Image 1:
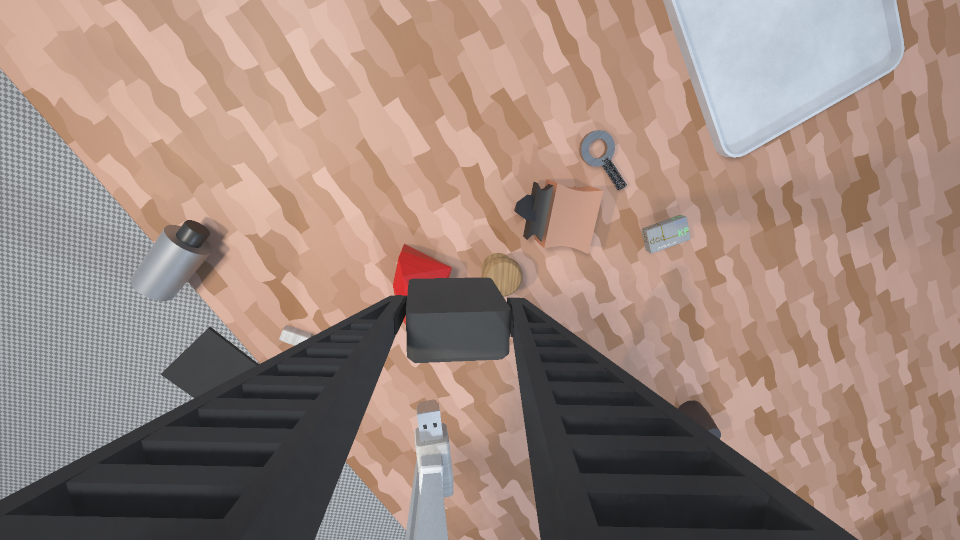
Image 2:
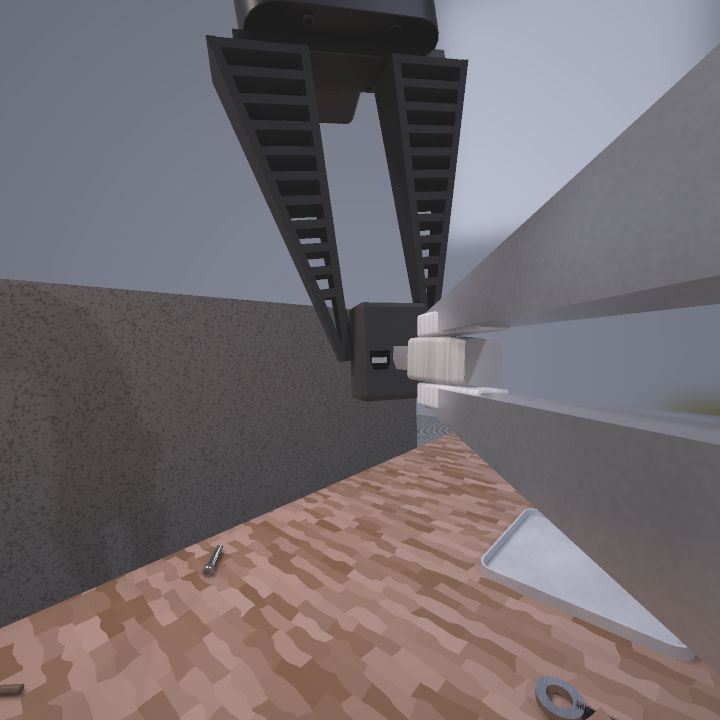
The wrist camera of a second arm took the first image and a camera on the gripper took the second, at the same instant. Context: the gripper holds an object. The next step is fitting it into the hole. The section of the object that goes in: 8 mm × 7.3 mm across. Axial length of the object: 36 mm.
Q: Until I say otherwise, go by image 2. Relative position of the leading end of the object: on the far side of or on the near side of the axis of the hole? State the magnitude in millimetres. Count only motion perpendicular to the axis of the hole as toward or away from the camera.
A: 1.7 mm to the near side

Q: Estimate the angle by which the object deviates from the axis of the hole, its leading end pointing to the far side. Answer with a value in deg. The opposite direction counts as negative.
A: -5

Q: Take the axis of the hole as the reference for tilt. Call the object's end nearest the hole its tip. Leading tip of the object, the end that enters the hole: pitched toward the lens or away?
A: Toward the lens
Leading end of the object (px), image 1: [427, 406]
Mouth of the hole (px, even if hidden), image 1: [432, 335]
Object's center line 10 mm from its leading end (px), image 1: [430, 429]
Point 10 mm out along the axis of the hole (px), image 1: [432, 362]
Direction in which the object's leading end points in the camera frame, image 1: [-0.07, -0.95, -0.31]
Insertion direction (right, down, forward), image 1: [0.02, -0.97, -0.23]
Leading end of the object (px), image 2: [403, 357]
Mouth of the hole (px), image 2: [380, 360]
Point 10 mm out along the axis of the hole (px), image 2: [389, 359]
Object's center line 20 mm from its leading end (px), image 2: [440, 359]
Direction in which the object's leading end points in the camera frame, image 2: [-0.39, -0.04, 0.92]
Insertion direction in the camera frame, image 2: [-0.29, 0.03, 0.96]
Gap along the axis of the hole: 26.5 mm
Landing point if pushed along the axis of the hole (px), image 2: [376, 359]
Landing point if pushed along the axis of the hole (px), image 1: [426, 335]

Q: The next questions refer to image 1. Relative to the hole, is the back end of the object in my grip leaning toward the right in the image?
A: Yes

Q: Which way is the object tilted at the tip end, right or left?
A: Left
